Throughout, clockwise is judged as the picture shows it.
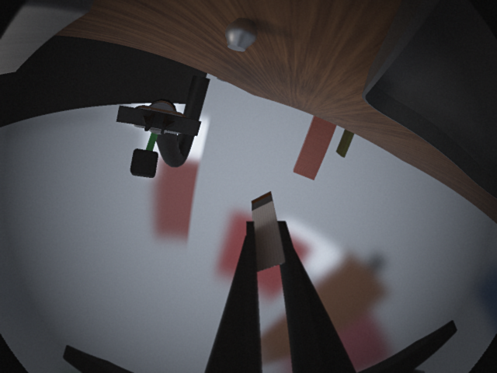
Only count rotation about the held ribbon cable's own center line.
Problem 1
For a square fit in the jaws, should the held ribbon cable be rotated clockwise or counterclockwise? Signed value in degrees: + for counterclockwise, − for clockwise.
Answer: -31.9
